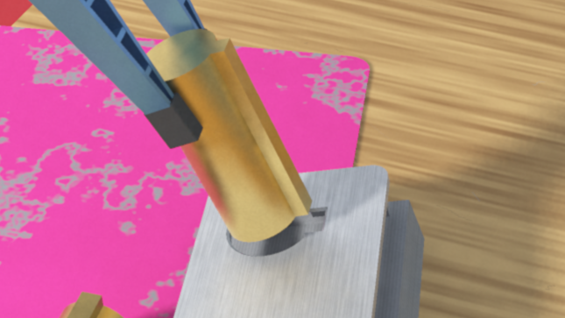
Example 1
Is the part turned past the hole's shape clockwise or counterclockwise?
clockwise

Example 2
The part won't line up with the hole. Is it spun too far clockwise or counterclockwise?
It's spun 4.9° too far clockwise.

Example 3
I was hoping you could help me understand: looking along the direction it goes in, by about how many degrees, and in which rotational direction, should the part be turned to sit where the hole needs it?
4.9° counterclockwise

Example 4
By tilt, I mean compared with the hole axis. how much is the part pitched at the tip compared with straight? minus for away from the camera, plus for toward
+2.7°

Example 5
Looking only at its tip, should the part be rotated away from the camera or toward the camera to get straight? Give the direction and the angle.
Away from the camera, 2.7°

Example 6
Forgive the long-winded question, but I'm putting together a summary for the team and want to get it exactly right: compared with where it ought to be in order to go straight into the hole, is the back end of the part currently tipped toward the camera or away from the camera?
Away

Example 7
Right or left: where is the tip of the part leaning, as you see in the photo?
right

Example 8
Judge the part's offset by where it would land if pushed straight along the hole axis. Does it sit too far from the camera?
No.
